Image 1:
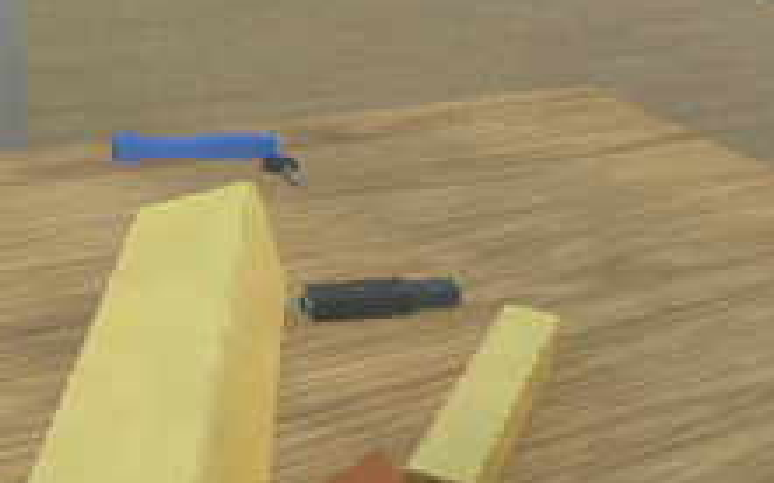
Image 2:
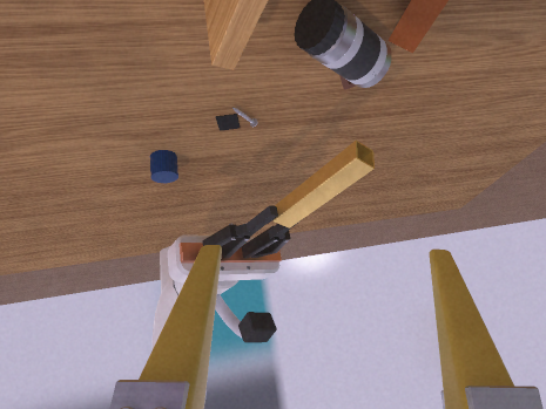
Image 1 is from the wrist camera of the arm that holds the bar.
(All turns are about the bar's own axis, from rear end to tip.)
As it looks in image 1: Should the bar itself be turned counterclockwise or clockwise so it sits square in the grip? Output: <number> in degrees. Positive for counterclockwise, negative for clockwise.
-19
